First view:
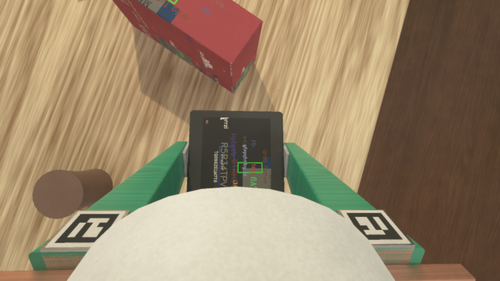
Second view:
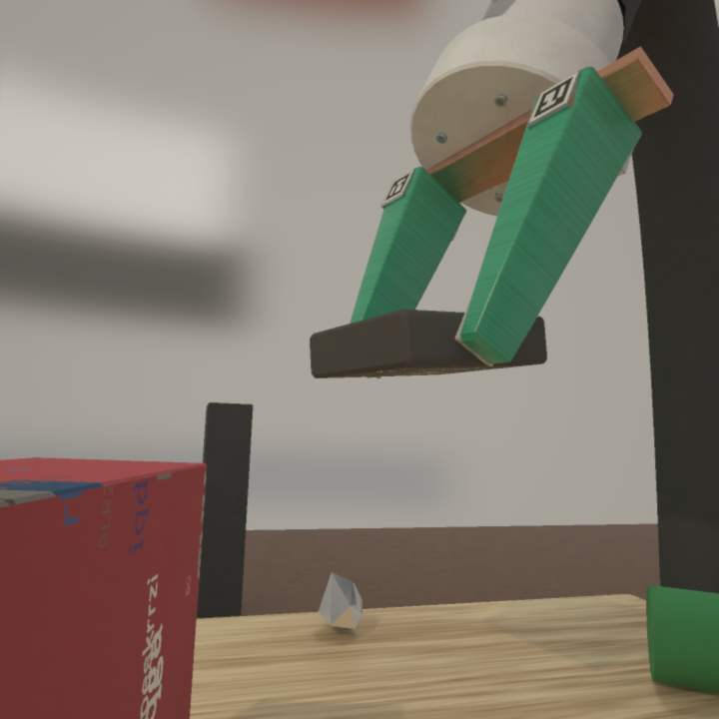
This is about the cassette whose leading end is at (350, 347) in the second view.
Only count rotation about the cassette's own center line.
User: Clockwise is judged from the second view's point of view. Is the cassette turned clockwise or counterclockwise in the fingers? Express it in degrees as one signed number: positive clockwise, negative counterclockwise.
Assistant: 0
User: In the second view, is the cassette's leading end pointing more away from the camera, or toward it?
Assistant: toward
